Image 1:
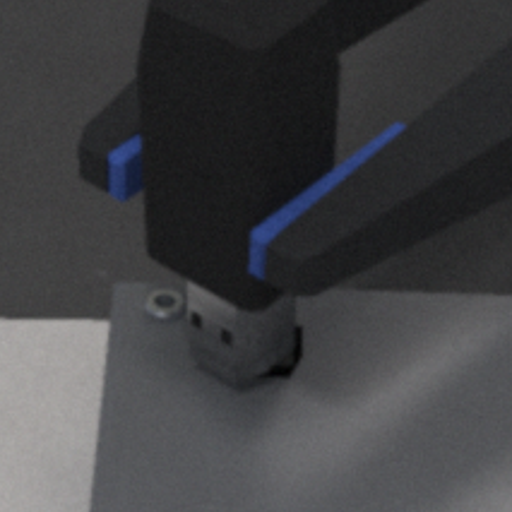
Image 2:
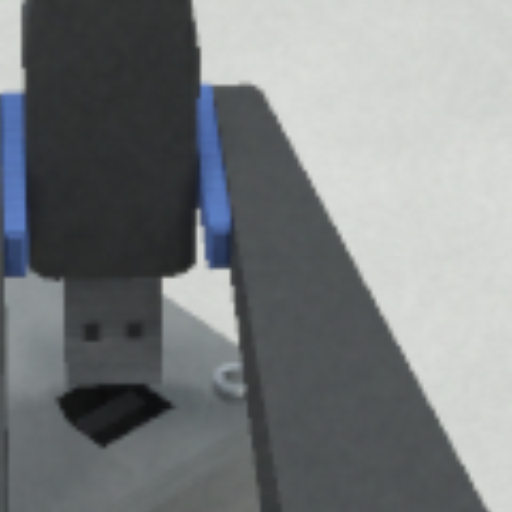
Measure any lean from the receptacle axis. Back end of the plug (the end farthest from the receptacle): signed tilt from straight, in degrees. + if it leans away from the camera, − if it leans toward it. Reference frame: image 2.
3.2°
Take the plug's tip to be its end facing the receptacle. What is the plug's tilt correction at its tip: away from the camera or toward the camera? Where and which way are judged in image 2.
The tip needs 3.2° away from the camera.
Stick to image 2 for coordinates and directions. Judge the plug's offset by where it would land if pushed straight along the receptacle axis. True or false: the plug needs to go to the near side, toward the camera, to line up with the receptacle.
True
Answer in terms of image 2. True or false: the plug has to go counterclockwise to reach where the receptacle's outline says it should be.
True.
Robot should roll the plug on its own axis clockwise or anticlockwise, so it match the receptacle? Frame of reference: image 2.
anticlockwise
